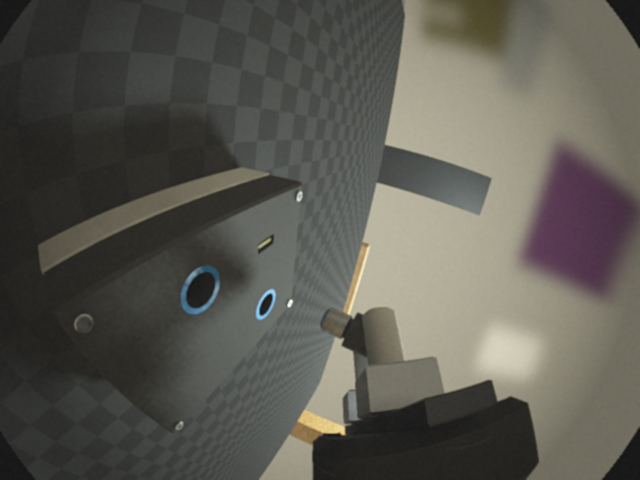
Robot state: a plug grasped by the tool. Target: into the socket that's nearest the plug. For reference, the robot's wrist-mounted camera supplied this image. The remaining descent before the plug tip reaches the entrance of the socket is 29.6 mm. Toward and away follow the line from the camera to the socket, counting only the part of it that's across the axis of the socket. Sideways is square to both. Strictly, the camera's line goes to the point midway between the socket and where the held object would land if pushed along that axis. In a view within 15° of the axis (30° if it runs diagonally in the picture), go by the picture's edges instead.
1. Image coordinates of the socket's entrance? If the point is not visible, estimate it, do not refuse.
[266, 304]
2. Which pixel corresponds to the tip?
[324, 317]
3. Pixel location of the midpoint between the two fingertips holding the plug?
[371, 327]
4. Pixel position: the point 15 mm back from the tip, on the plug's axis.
[351, 330]
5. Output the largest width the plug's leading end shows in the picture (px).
18
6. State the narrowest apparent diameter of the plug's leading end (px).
4
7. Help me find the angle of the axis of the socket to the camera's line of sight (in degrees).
66.3
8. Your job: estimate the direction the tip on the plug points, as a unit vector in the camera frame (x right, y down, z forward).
[-0.87, -0.34, 0.35]
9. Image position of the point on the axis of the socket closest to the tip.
[317, 328]
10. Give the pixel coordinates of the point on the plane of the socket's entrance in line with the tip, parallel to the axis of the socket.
[273, 294]
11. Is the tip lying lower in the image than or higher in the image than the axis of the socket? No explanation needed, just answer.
Higher
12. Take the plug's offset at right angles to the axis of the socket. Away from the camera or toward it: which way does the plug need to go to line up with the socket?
toward
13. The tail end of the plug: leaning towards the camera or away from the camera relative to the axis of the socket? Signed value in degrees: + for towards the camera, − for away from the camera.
1.6
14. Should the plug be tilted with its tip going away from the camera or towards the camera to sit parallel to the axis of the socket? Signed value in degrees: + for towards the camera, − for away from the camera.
1.6
